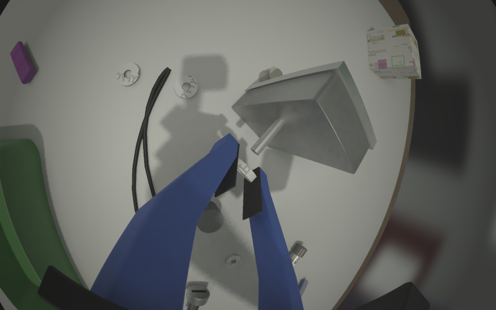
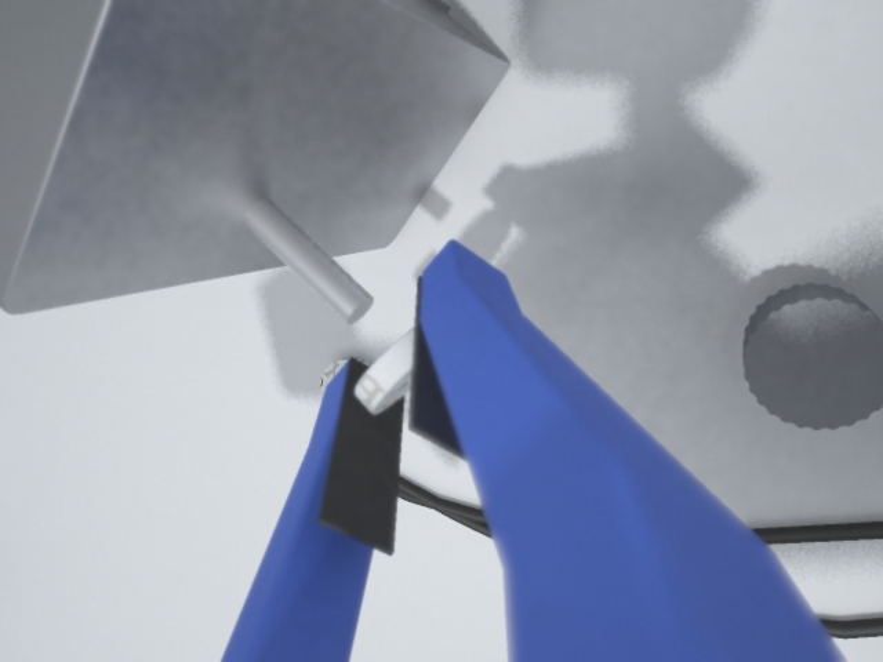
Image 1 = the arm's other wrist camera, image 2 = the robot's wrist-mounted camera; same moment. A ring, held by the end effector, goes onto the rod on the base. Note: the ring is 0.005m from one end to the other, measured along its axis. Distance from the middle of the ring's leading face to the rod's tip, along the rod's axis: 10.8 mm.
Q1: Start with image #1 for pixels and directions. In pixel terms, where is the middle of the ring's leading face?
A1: (244, 165)

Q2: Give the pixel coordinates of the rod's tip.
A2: (254, 152)

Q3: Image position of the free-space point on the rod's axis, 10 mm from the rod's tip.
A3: (244, 164)

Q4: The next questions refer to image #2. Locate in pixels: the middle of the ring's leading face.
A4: (400, 352)

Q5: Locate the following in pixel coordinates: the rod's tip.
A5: (360, 311)

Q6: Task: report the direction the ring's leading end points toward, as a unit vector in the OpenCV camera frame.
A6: [-0.68, -0.72, 0.15]

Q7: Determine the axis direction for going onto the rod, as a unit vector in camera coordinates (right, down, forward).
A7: [-0.72, -0.67, 0.19]

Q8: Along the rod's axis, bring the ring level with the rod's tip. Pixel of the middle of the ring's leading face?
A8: (358, 312)

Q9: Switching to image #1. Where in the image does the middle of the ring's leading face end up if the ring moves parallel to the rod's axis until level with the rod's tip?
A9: (255, 152)

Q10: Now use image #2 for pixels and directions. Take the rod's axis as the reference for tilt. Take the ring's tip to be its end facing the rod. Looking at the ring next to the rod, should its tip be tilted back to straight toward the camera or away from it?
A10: Its tip should be tilted back away from the camera.

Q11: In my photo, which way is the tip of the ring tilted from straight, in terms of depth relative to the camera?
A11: Toward the camera

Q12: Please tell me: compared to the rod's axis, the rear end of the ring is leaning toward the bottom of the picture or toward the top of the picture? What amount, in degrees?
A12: down, 4°

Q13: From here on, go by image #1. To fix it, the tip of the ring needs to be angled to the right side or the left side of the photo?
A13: It needs to be angled to the left side.

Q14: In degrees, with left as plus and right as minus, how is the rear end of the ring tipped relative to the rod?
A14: +4°
